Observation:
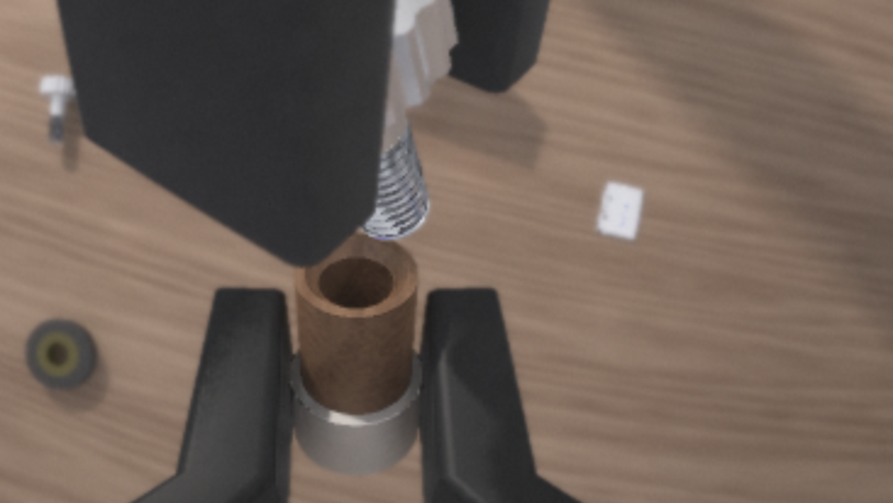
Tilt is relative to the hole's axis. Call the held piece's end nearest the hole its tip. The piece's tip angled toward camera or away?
away
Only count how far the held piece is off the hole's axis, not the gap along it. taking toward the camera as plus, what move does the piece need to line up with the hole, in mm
-2.3 mm
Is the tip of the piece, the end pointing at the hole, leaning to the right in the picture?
Yes
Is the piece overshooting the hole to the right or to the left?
right
